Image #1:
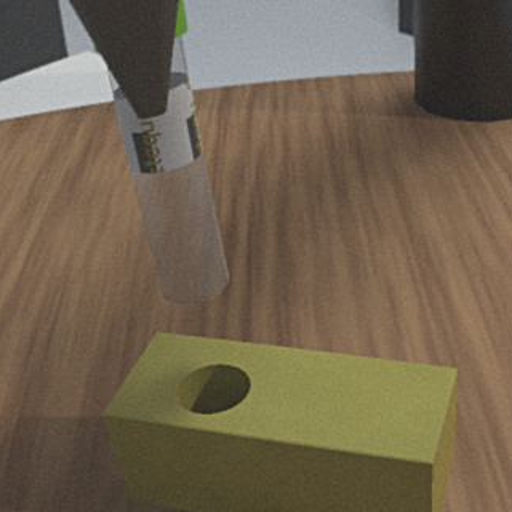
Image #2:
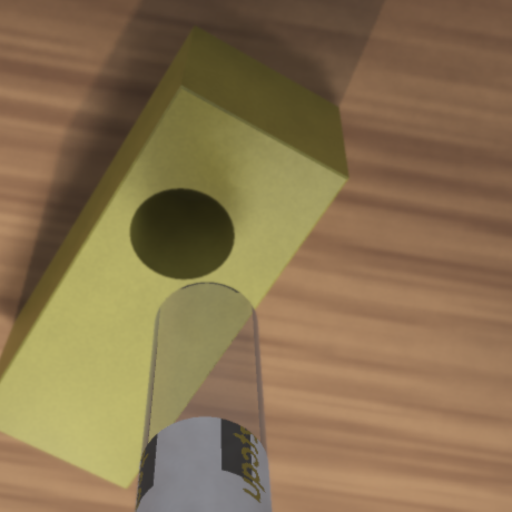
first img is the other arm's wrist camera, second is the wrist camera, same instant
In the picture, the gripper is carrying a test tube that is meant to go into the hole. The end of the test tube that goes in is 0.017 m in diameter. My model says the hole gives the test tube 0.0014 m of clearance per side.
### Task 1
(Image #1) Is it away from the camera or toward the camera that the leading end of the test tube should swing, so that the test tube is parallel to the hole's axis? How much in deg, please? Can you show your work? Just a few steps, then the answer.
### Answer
If it were straight, the test tube would be seen about 57° from end-on
It's seen about 60° from end-on
Its back end leans 60 - 57 = 3° away from the camera, so its leading end points toward the camera
=> Away, 3 degrees
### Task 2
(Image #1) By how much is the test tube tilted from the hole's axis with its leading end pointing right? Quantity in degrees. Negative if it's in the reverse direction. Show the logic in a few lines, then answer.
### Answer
Leading end at (196, 287)
30 mm back along its center line: (170, 178)
If it were straight, that would be at (177, 179)
The difference has a component of 6.6 px left
At about 4.37 px/mm, that's 6.6 / 4.37 = 1.5 mm
Its back end leans asin(1.5 / 30) = 3° that way, so its leading end points right
=> 3
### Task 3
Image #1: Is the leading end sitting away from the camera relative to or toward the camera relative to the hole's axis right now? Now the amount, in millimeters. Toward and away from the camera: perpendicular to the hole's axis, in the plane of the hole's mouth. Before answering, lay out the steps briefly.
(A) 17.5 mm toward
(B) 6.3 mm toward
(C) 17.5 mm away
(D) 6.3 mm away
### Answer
Image #1: leading end at (196, 287), hole at (213, 388)
Image #2: leading end at (206, 324), hole at (182, 234)
Let g be the gap along the axis, d the offset away from image #1's camera, and s the offset to the right in image #1
s ≈ 0.6 mm
In image #1 it looks 25.1 mm out along the axis: 0.77 g + 0.64 d = 25.1
In image #2 it looks 6.3 mm across the axis (right is positive): 0.99 d + 0.14 s = 6.3
Solving: g = 27.4 mm, d = 6.3 mm
=> D
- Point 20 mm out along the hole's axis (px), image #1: (201, 326)
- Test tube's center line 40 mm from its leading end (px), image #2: (203, 495)
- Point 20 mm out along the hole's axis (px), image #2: (172, 294)
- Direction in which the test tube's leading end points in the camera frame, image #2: [-0.05, -0.35, 0.93]
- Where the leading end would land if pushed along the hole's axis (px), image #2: (215, 238)
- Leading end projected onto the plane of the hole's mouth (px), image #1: (212, 373)
